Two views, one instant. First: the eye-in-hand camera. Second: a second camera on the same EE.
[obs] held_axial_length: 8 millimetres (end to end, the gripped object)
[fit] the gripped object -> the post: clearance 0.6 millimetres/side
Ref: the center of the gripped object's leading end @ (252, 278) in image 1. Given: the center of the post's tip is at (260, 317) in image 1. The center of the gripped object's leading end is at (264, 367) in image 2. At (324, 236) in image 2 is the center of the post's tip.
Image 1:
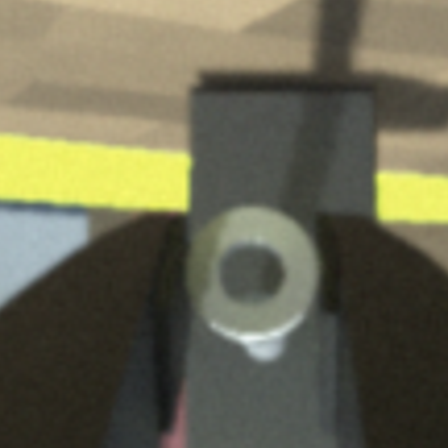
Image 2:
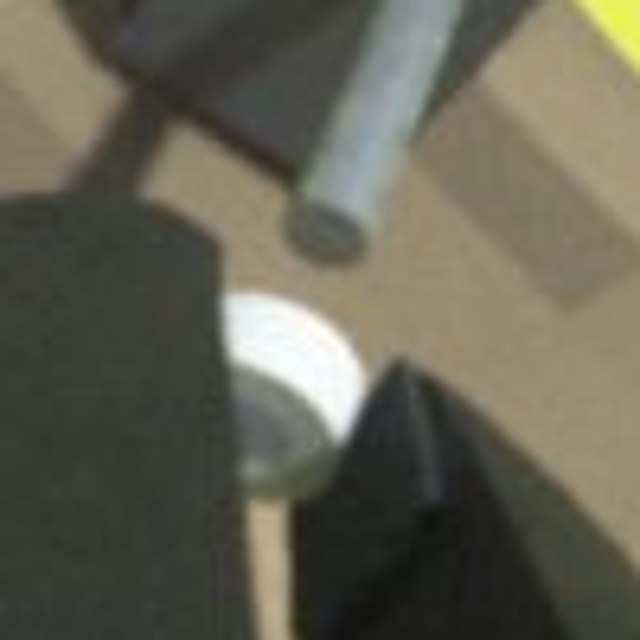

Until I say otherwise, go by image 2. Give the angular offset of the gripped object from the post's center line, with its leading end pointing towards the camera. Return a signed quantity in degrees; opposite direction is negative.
0
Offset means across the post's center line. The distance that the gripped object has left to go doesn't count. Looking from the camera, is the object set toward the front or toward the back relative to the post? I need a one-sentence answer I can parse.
It is set toward the back.
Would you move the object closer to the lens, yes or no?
Yes
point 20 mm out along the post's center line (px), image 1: (257, 306)
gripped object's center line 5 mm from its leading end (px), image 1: (252, 274)
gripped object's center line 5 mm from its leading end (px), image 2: (247, 408)
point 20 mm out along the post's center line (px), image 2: (258, 393)
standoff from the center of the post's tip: 13.0 mm
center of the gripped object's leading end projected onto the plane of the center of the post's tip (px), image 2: (305, 269)
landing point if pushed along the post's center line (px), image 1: (254, 287)
